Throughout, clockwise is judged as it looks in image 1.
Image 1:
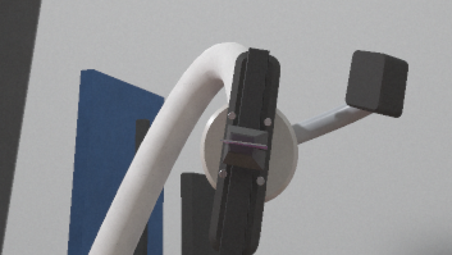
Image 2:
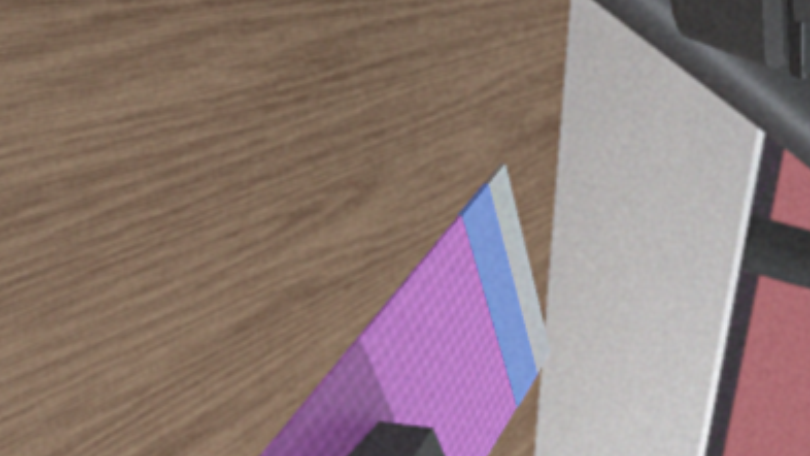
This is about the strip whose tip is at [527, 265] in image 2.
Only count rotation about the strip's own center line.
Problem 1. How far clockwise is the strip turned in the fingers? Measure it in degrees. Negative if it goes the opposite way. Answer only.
-3
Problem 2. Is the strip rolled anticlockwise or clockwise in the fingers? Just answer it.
anticlockwise
